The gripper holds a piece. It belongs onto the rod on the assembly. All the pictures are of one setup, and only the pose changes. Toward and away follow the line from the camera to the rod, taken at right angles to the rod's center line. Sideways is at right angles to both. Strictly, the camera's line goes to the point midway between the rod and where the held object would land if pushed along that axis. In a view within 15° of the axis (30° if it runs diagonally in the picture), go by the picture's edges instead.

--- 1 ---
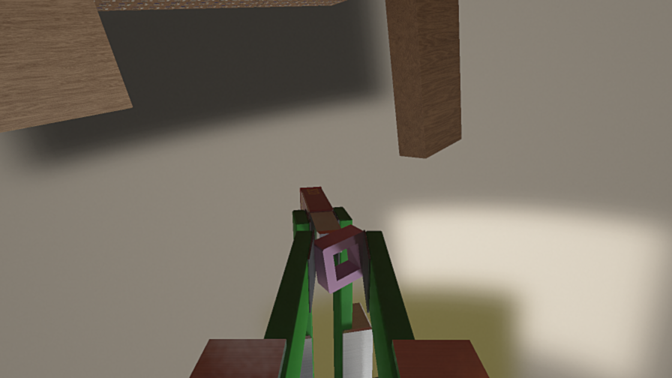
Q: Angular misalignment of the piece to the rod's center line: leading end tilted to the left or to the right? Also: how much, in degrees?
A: left, 21°

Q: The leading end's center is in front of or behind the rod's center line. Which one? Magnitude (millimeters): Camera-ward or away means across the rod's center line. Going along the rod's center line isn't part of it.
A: behind, 0.1 mm

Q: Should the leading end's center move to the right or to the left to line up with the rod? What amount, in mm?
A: left, 0.2 mm

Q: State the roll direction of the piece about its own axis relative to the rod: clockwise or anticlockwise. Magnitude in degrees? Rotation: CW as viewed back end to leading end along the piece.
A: anticlockwise, 8°

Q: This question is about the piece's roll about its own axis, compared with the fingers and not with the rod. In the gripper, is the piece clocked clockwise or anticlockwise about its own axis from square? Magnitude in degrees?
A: anticlockwise, 8°

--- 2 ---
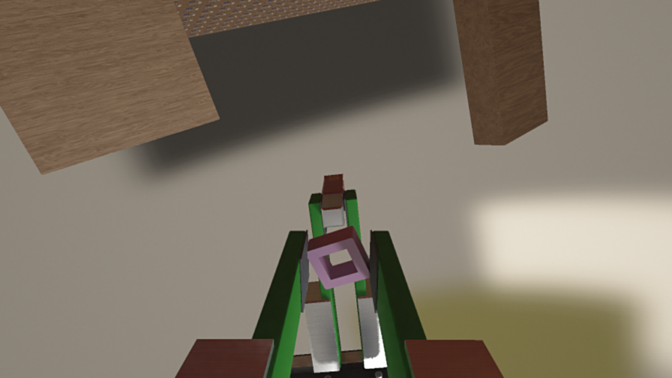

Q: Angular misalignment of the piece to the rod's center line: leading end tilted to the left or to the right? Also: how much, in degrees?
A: right, 4°

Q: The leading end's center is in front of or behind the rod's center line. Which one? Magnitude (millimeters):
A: in front, 0.4 mm

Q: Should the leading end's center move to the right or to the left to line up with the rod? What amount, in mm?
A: left, 3.7 mm

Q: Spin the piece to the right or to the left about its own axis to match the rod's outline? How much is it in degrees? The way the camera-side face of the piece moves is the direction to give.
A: right, 17°

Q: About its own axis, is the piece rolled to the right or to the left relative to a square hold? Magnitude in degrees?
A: left, 23°

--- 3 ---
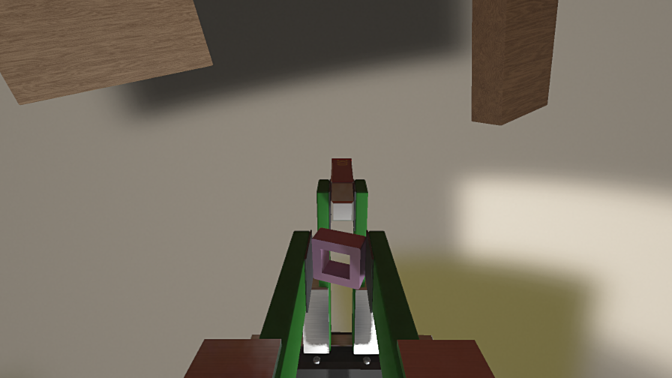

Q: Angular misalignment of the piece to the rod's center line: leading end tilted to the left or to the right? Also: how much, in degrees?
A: right, 20°

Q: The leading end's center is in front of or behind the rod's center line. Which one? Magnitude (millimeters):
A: behind, 1.6 mm

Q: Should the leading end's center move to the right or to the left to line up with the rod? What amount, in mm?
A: right, 0.2 mm

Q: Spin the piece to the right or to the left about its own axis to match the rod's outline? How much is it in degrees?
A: 0°

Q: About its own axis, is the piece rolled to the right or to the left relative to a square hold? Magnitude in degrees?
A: left, 1°

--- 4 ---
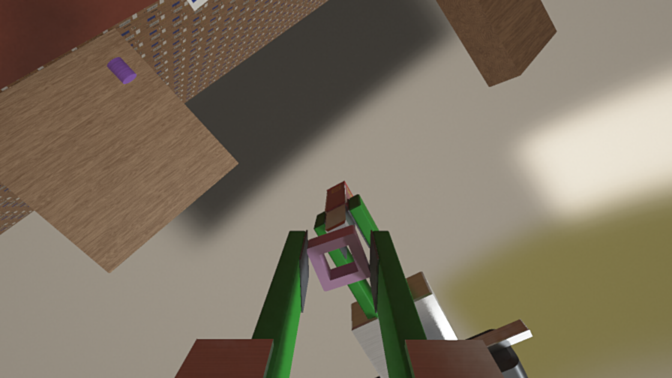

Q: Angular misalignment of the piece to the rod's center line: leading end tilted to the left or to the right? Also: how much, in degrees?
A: 0°

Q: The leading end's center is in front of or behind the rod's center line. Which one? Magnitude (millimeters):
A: in front, 1.6 mm

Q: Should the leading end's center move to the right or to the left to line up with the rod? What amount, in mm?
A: right, 1.0 mm

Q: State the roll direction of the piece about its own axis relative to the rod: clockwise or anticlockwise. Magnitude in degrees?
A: clockwise, 8°

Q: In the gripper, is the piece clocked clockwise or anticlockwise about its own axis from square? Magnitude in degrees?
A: anticlockwise, 20°

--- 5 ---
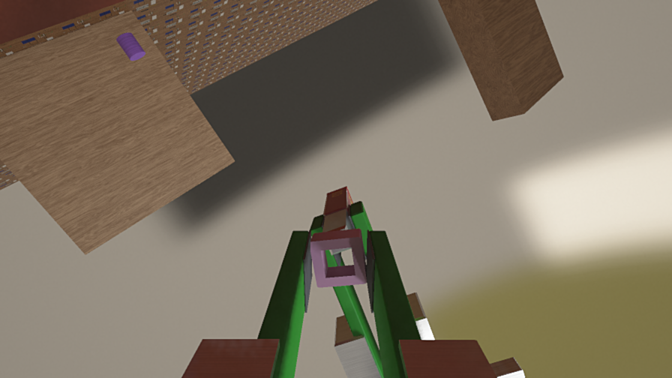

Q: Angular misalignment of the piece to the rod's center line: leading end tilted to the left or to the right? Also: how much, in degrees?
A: right, 4°

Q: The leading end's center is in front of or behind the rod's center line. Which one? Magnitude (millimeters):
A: behind, 1.6 mm

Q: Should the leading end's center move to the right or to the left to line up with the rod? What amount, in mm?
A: left, 0.8 mm

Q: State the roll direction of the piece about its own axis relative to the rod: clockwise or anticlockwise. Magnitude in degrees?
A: clockwise, 12°

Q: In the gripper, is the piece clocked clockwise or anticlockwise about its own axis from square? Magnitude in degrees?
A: anticlockwise, 9°

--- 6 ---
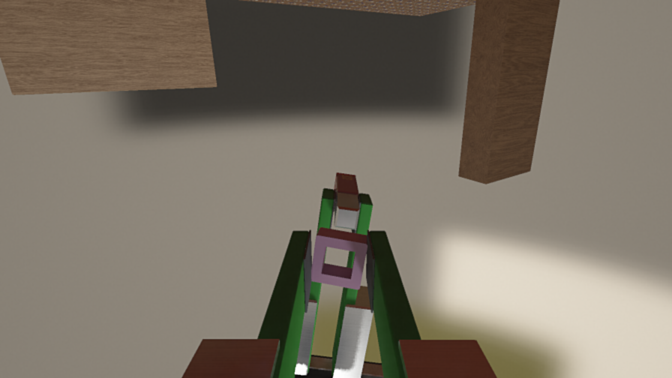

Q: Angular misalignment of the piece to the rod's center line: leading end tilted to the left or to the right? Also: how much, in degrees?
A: right, 6°

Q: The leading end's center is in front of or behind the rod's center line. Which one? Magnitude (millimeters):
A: behind, 3.4 mm

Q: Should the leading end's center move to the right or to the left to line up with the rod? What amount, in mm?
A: right, 3.6 mm

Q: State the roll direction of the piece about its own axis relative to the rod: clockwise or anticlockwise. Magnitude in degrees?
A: 0°

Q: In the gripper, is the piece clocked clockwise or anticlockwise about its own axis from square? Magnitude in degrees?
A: clockwise, 8°
